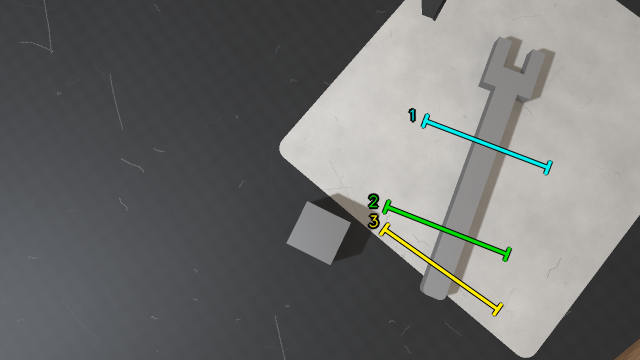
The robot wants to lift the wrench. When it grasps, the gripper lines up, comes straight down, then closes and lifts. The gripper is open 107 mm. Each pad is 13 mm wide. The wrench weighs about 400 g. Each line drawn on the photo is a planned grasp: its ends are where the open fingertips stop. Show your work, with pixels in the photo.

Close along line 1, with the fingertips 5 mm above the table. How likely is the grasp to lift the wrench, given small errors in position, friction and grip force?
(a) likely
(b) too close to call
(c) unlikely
Open fingertips: [425, 120] and [548, 167]
Way in: clear.
The fingers overlap it by 6 mm from their tips.
Width at the pads: 17 mm
Once gripped, the pads press on it head-on.
Weight: about 400 g
Center of mass: [480, 155], 11 mm horizontally from the middle of where it's gripped
The pads can hold that.
Answer: a
